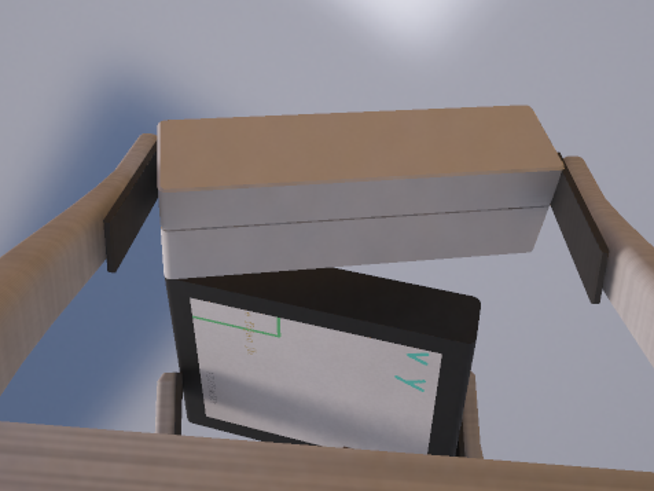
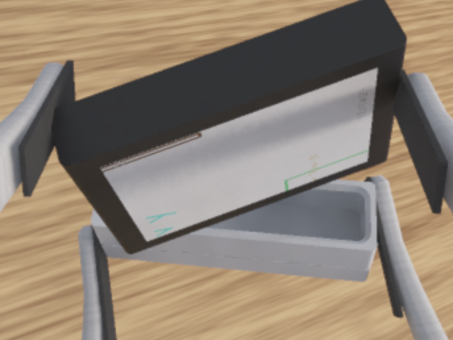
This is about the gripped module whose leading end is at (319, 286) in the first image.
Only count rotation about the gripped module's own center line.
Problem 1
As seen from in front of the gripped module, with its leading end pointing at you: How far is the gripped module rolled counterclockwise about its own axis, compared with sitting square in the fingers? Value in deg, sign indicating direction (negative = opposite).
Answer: -21

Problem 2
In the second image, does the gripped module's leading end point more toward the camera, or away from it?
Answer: Away

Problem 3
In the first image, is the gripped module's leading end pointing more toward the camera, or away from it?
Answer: Toward

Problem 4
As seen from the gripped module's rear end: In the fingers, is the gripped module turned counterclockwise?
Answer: Yes
